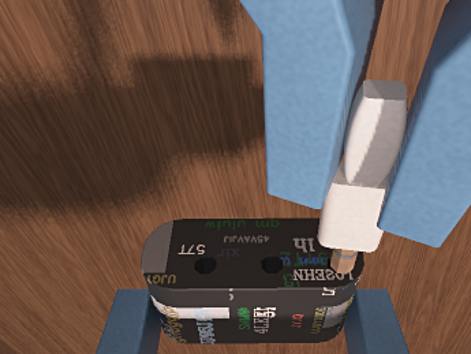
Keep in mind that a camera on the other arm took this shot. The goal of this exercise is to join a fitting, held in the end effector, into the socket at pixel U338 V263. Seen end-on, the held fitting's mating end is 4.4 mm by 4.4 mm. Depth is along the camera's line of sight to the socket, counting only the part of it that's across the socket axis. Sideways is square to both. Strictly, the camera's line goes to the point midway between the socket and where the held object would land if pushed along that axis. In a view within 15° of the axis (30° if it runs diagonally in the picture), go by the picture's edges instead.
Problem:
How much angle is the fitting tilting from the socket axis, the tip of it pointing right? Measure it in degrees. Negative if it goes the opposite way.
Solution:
1
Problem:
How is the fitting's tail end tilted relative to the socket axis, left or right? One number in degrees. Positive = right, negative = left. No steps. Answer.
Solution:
-1
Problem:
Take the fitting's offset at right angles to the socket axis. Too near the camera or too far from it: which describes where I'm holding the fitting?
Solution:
Too near the camera.
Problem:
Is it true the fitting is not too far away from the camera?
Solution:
Yes
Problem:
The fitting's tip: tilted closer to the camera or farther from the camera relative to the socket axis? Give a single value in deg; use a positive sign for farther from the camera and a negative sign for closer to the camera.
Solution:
4
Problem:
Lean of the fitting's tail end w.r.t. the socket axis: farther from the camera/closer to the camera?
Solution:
closer
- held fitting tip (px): (341, 263)
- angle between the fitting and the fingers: 8°
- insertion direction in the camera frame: [0.00, 0.71, 0.71]
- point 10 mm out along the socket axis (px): (345, 236)
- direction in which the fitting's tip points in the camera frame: [0.04, 0.66, 0.75]
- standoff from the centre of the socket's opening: 7.7 mm
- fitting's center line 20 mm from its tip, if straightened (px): (360, 196)
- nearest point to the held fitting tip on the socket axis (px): (343, 242)
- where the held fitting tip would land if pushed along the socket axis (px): (335, 284)
